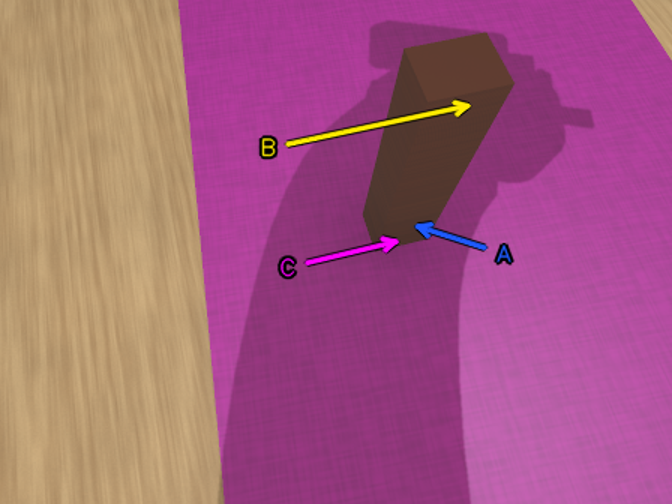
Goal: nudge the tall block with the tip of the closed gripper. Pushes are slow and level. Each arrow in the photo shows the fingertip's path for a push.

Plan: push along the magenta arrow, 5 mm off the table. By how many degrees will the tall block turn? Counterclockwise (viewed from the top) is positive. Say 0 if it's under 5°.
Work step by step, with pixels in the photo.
The push goes from (307, 262) to (395, 241).
In the photo, it goes mostly right.
The center of mass is at (417, 166). Projected to the push's height, it's at (395, 223).
The push's line passes below the center of mass.
Pushing right, below the center of mass, turns it counterclockwise.
Answer: 40
